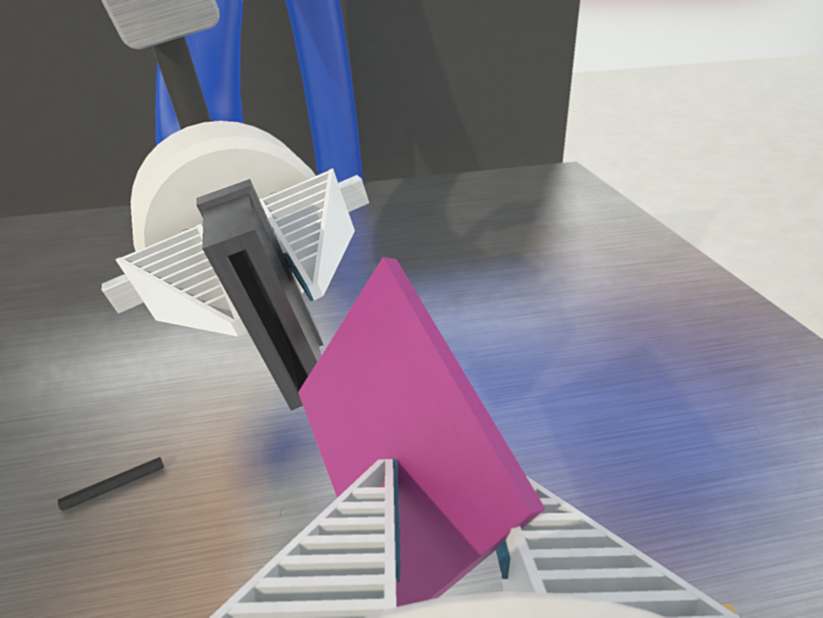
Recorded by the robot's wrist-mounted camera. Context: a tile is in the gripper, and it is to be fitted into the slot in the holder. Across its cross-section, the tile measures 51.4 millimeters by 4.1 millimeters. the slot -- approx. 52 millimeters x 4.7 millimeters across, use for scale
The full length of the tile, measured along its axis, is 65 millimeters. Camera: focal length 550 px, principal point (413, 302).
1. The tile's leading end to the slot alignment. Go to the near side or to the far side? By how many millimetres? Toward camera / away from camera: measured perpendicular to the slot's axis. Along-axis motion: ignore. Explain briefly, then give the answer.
Leading end at (343, 330), slot at (274, 329)
Gap along the axis ≈ 17.7 mm
Pushed straight in, it lands at (331, 297)
Its miss has a component of 17.5 px to the near side
Scale that way ≈ 2.94 px/mm
Offset = 17.5 / 2.94 = 6.0 mm
Answer: 6.0 mm to the far side
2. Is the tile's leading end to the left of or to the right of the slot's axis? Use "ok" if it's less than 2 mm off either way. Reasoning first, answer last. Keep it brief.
Leading end at (343, 330), slot at (274, 329)
Gap along the axis ≈ 17.7 mm
Pushed straight in, it lands at (331, 297)
Its miss has a component of 62.6 px right
Scale that way ≈ 3.55 px/mm
Offset = 62.6 / 3.55 = 17.6 mm
Answer: right
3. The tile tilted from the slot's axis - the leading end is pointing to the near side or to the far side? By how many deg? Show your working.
If it were straight, the tile would be seen about 35° from end-on
It's seen about 54° from end-on
Its rear end leans 54 - 35 = 19° to the far side, so its leading end points to the near side
Answer: 19 degrees to the near side
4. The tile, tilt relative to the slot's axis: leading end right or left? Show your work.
Leading end at (343, 330)
50 mm back along its center line: (424, 507)
If it were straight, that would be at (394, 476)
The difference has a component of 27.1 px right
At about 5.04 px/mm, that's 27.1 / 5.04 = 5.4 mm
Its rear end leans asin(5.4 / 50) = 6° that way, so its leading end points left
Answer: left
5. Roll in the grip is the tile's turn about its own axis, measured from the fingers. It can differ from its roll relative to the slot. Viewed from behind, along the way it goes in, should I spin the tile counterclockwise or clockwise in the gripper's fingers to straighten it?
counterclockwise
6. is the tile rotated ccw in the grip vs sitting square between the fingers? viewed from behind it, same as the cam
no
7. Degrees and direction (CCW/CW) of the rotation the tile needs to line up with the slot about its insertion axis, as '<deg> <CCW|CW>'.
40 CCW
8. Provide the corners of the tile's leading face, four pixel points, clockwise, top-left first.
(382, 256), (396, 258), (310, 391), (298, 392)
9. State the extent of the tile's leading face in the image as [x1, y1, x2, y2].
[298, 256, 396, 392]
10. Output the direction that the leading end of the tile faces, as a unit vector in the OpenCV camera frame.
[-0.42, -0.71, 0.57]
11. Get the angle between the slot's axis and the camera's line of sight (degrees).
33
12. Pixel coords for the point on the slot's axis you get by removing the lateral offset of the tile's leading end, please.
(281, 366)
